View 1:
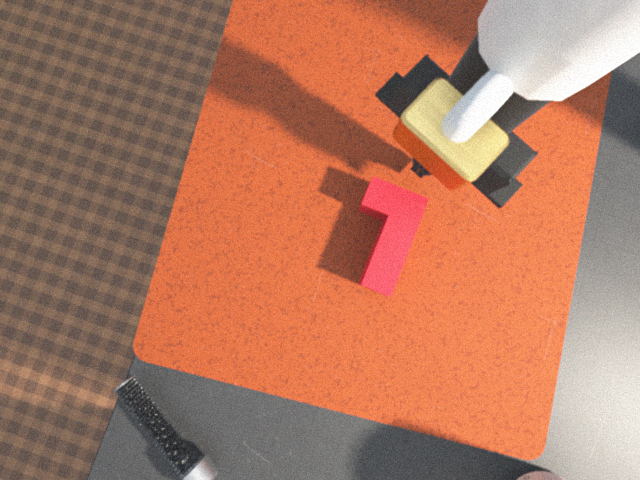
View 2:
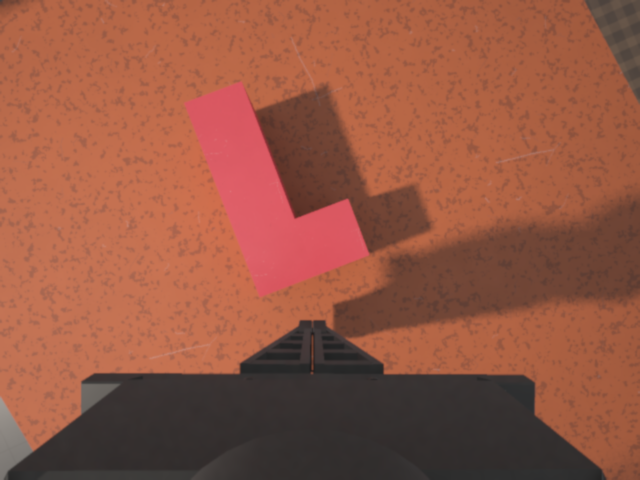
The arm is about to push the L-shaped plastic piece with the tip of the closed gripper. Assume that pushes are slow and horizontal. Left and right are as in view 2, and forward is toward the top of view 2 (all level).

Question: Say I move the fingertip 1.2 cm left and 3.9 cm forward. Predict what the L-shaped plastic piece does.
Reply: It slides along with almost no turn.

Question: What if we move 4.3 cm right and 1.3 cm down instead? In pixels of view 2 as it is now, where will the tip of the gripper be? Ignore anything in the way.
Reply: [390, 329]

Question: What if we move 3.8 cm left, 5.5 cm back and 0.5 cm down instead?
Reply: [238, 440]
